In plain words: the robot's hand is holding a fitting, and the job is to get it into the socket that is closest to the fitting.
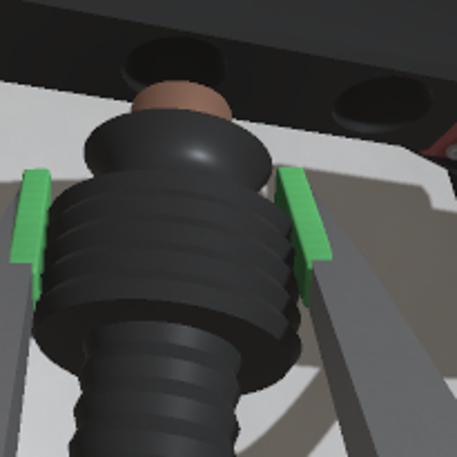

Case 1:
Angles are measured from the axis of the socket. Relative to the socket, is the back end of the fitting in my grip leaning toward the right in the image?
No
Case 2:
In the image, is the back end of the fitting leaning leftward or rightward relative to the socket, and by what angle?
Leftward, 7°
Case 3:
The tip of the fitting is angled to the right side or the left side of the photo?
It is angled to the right side.
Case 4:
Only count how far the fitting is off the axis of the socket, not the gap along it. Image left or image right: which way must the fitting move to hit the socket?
Image left
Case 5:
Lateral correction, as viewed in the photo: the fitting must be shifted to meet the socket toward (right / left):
Left
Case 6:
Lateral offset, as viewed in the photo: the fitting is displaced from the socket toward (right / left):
Right
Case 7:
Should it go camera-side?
Yes.
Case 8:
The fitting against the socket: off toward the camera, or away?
away
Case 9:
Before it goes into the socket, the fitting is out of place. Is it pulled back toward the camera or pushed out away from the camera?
Pushed out
